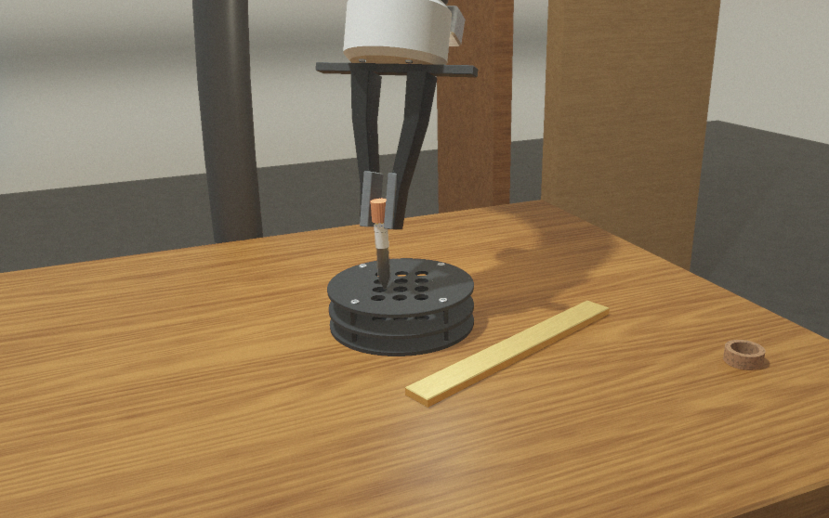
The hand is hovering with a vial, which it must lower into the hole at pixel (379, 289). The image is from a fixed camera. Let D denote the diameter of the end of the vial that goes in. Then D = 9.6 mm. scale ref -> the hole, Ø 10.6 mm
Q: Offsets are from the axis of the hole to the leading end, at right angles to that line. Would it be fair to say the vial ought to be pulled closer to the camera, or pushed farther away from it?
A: pushed
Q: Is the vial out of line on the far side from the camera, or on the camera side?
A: On the camera side, 4.8 mm.
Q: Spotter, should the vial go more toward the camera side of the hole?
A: No
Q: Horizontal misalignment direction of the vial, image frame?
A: right
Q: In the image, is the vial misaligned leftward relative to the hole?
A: No
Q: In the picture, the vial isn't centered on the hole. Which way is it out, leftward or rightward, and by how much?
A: Rightward, 4.2 mm
